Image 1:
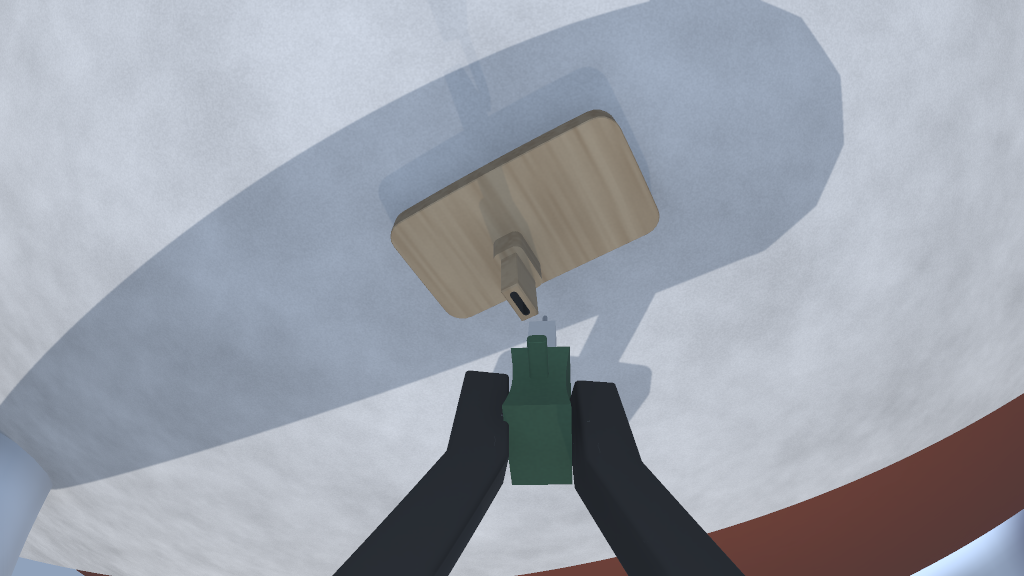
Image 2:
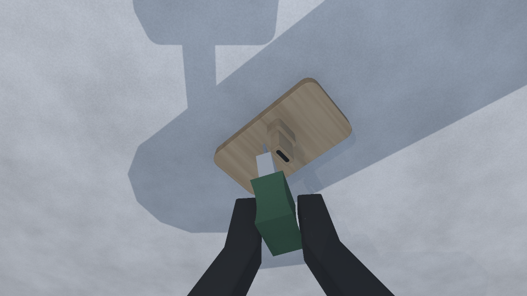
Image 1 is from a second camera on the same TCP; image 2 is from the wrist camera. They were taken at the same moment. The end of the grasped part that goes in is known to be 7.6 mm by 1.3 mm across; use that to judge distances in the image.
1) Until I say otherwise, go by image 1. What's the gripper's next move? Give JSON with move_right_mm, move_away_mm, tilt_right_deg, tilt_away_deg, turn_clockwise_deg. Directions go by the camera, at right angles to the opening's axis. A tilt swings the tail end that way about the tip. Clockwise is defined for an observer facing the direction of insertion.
{"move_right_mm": -6.2, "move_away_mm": -7.1, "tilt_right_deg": 5, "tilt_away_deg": 9, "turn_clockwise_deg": -24}
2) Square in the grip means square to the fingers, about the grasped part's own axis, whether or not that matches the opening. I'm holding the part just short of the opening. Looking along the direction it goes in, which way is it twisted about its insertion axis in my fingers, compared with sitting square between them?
Counterclockwise
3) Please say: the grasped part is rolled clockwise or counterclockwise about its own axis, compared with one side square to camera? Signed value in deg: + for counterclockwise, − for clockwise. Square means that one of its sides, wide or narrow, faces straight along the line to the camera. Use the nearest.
5
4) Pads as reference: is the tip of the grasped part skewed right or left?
Right
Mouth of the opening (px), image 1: x=520, y=303
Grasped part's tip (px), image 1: x=545, y=324
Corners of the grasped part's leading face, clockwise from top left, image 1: x=543, y=315, x=547, y=315, x=548, y=332, x=544, y=333
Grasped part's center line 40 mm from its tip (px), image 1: x=540, y=428
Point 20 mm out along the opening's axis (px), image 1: x=523, y=357
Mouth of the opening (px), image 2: x=282, y=156
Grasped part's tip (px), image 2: x=265, y=147
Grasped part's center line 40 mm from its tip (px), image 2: x=279, y=222
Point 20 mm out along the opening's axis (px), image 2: x=284, y=184
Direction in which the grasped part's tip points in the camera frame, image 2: [-0.11, -0.64, 0.76]
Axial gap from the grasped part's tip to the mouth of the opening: 0.6 mm
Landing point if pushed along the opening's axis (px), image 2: x=265, y=147
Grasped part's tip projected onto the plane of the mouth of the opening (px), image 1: x=545, y=322
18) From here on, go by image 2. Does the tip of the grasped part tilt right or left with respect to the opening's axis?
Left
